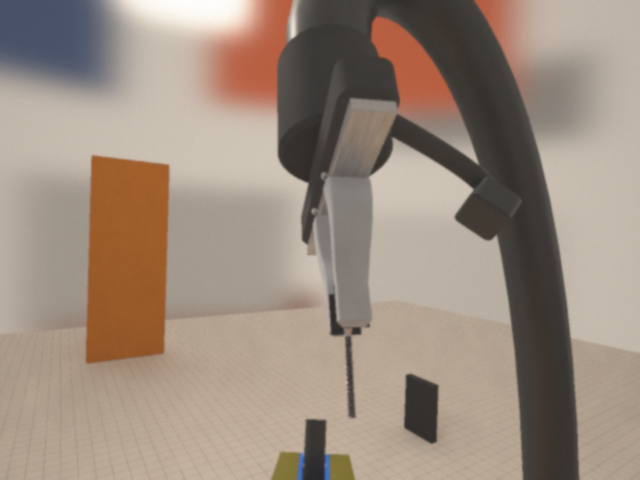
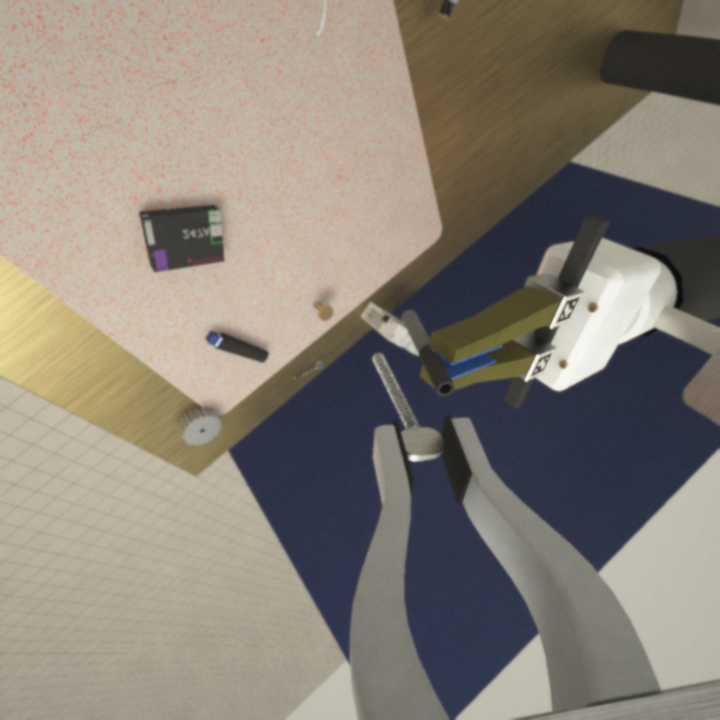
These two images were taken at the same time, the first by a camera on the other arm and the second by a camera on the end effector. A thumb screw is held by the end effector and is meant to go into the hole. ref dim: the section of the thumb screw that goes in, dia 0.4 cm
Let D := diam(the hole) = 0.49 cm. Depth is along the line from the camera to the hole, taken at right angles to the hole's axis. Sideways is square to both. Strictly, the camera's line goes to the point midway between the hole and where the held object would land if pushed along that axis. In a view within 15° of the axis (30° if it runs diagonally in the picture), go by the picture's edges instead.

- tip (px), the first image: (352, 418)
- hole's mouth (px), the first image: (316, 419)
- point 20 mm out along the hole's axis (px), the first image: (318, 360)
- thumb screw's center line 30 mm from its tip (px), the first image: (348, 344)
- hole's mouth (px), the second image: (445, 388)
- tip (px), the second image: (377, 357)
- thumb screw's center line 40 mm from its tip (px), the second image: (422, 447)
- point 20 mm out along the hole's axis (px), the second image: (464, 425)
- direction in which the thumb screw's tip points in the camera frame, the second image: [-0.29, -0.65, 0.70]
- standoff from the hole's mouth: 1 mm
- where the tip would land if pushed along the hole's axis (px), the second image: (377, 355)
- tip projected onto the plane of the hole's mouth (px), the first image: (351, 421)
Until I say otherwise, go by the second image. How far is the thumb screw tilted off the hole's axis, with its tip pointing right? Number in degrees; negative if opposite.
-5
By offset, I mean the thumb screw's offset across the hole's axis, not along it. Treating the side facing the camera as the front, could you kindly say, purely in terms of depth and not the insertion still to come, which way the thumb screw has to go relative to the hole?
Toward the back
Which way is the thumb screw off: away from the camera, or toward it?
toward
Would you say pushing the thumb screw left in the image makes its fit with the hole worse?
Yes
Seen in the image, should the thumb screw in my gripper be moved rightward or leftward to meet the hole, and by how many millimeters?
Rightward, 18 mm
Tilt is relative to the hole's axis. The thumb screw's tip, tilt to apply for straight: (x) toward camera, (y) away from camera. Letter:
y
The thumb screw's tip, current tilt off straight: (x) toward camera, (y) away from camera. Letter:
x
